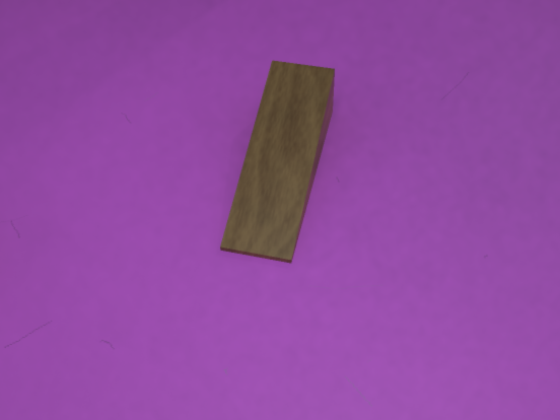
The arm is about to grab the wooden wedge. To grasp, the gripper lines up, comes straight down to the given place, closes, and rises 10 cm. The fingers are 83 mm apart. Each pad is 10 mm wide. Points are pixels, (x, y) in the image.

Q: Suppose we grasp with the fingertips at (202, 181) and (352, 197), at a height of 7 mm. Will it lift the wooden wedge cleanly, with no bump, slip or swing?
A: Yes
